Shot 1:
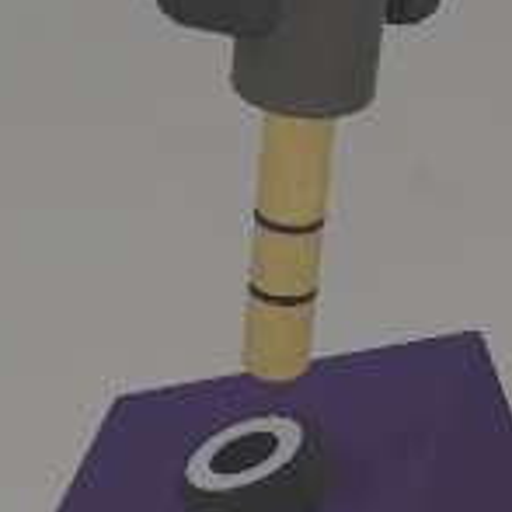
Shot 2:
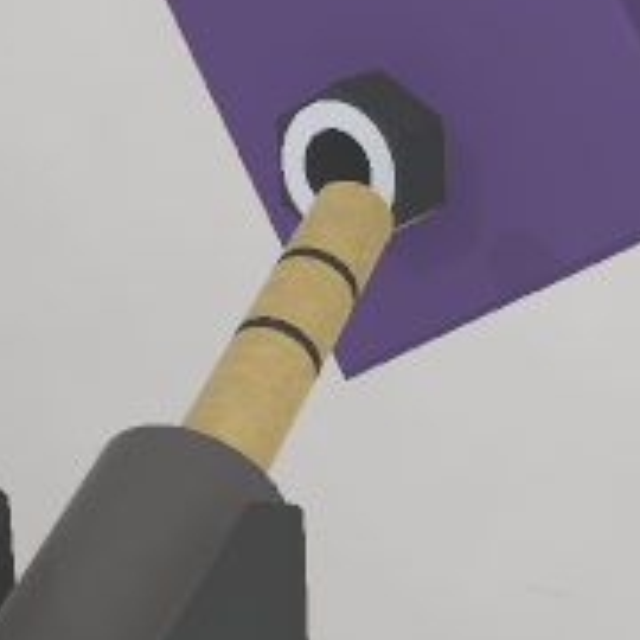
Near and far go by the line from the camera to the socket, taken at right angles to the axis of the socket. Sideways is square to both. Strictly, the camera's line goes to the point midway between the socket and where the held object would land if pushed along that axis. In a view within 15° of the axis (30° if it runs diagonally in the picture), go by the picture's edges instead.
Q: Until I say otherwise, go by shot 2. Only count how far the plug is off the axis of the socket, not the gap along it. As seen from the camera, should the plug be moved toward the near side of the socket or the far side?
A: far
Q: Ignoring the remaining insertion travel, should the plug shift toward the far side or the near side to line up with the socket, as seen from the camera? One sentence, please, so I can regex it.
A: It should shift toward the far side.
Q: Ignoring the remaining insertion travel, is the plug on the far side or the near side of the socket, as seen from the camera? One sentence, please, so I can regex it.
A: It is on the near side.
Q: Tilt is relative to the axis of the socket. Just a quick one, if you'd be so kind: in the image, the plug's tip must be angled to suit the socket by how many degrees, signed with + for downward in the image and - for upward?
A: +25°
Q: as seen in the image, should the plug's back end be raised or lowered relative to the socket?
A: it should be raised.
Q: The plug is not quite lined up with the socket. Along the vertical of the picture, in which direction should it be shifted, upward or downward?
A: Upward
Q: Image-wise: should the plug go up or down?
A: Up
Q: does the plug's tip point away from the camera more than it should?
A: yes
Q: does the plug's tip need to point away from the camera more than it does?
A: no
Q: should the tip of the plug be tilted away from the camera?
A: no
